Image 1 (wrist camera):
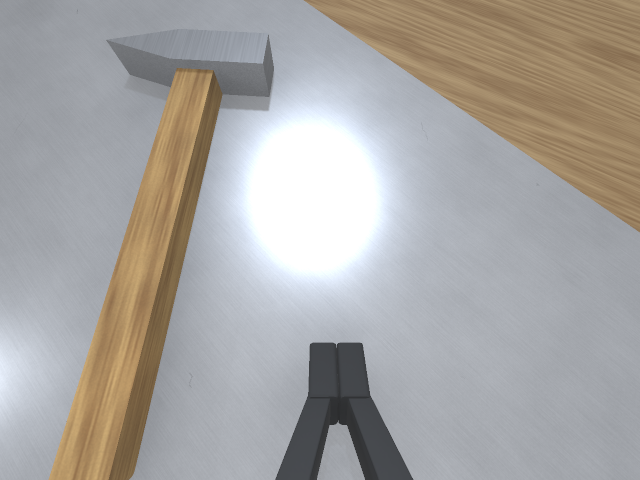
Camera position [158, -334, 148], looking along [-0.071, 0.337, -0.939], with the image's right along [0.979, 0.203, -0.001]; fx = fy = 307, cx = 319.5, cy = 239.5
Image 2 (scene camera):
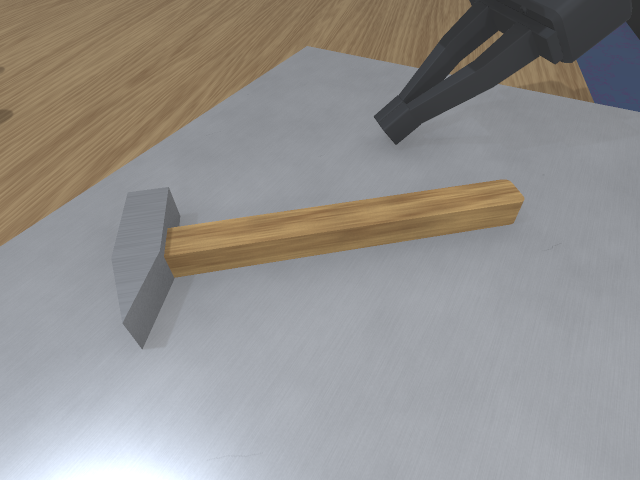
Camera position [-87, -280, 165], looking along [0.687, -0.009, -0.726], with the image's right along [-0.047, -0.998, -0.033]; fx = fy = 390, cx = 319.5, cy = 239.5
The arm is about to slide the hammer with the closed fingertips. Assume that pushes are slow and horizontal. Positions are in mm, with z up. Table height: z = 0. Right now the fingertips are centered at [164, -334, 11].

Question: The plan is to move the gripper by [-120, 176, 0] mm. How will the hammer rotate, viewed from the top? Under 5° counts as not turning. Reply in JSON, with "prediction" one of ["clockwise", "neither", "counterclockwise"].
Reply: {"prediction": "counterclockwise"}
